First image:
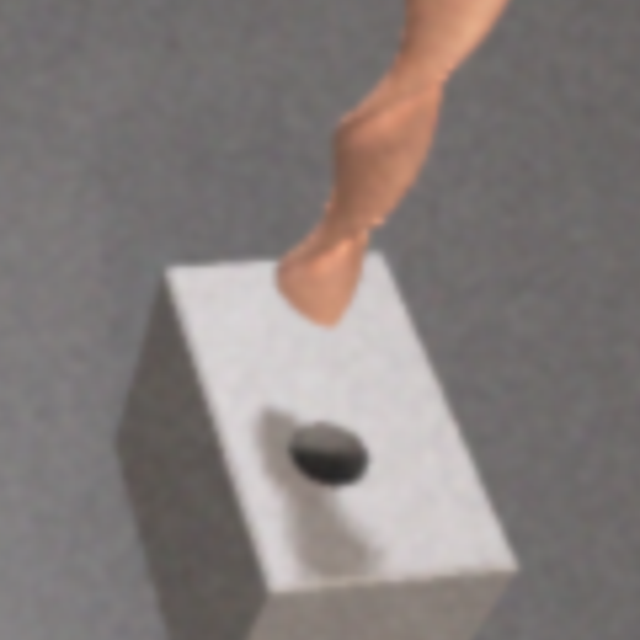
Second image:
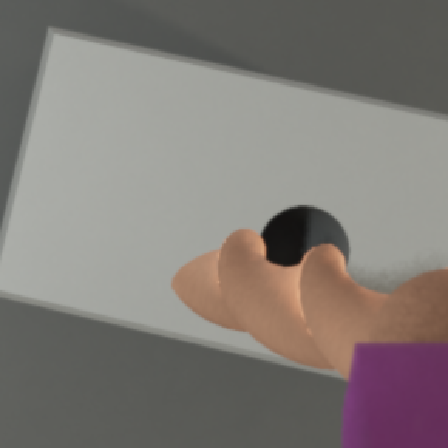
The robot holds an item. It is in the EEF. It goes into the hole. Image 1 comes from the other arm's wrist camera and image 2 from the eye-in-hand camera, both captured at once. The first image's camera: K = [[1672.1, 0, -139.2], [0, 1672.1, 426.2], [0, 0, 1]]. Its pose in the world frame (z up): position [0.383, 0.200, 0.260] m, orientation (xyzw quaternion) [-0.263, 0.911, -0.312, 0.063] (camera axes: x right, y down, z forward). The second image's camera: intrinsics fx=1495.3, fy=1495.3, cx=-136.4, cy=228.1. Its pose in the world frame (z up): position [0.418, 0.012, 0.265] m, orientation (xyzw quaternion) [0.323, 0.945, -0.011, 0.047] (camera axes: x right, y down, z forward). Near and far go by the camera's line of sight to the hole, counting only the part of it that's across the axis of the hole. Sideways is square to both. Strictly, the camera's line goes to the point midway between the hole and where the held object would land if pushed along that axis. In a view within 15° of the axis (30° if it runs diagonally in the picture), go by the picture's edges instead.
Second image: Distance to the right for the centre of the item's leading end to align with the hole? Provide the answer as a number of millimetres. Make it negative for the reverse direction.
14
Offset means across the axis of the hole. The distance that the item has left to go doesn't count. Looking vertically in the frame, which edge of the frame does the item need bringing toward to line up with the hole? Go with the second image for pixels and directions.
The top edge
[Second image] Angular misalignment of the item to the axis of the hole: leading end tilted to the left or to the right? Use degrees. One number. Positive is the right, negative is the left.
-5.6
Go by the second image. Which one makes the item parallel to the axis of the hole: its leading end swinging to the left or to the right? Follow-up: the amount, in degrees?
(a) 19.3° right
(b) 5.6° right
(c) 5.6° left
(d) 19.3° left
b
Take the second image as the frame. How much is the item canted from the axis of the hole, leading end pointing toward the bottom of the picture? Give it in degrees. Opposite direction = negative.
-2.3
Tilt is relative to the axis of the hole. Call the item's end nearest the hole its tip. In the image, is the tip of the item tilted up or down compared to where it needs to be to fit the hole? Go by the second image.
up
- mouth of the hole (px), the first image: (329, 454)
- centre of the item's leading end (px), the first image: (305, 300)
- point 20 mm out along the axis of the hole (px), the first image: (369, 366)
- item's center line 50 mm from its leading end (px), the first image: (426, 44)
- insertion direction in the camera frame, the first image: [-0.05, 0.60, 0.80]
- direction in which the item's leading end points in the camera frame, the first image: [-0.05, 0.51, 0.86]
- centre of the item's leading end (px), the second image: (217, 271)
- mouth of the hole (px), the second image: (303, 250)
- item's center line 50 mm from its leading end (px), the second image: (361, 319)
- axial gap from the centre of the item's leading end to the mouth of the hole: 20 mm
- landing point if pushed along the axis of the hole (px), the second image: (196, 266)
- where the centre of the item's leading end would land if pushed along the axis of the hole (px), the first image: (270, 388)
